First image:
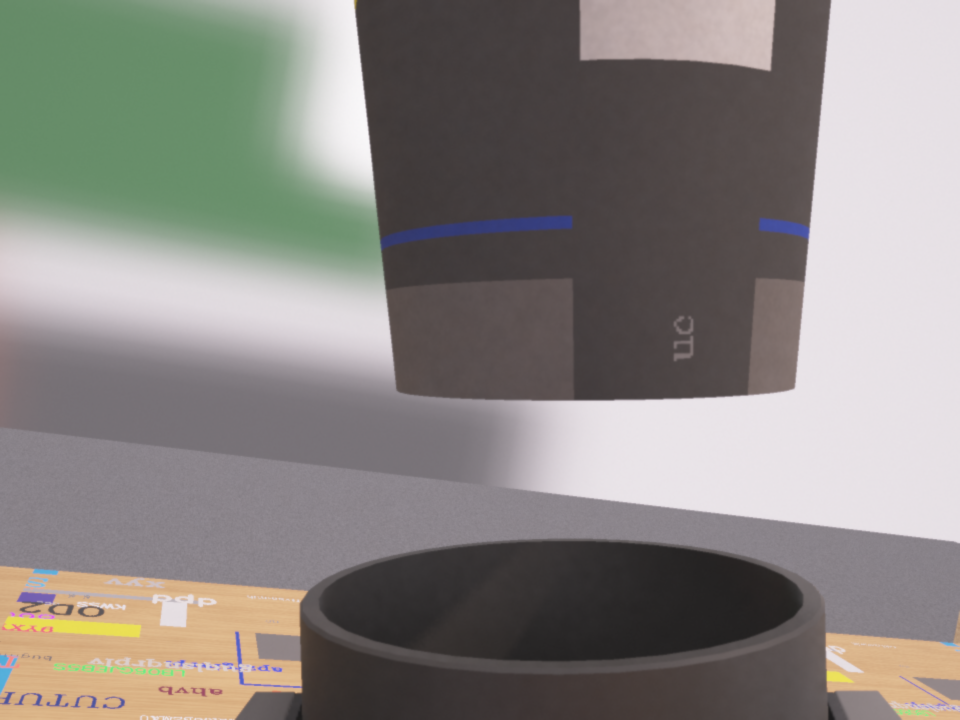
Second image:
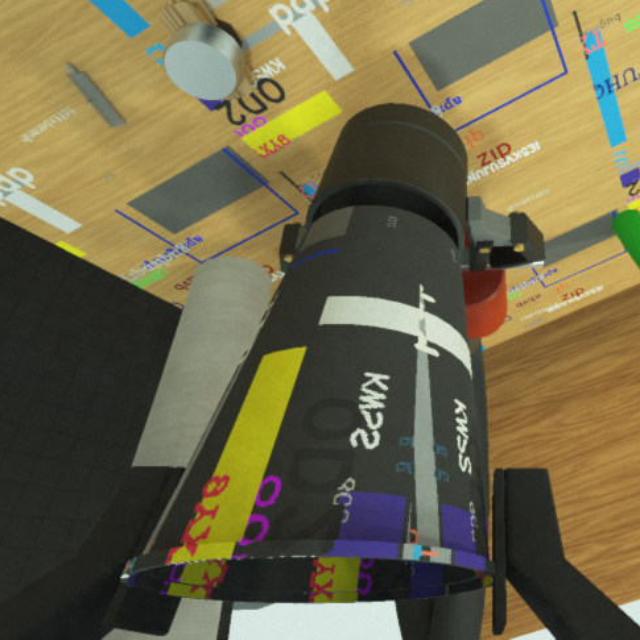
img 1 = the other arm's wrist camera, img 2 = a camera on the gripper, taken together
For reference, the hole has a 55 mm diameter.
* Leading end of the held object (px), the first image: (591, 386)
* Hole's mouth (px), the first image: (556, 586)
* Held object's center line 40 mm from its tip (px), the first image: (587, 76)
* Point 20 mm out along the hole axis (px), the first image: (551, 415)
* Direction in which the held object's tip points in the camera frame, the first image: [0.01, 1.00, 0.03]
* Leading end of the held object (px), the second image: (383, 262)
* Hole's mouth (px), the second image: (386, 241)
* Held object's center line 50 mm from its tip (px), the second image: (355, 414)
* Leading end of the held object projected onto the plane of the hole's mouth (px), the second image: (393, 215)
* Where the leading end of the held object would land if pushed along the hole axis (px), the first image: (596, 562)

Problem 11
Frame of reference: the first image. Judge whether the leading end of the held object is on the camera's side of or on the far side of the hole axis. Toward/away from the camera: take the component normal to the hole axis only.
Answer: Far side

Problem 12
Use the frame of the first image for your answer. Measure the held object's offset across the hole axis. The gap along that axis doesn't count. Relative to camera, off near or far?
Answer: Far

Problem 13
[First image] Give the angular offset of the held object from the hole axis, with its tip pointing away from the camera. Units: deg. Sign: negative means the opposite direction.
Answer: +1

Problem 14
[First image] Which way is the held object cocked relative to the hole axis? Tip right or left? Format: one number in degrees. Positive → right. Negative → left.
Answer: -1

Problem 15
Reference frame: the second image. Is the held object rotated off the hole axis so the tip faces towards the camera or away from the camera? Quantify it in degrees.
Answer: Towards, 1°
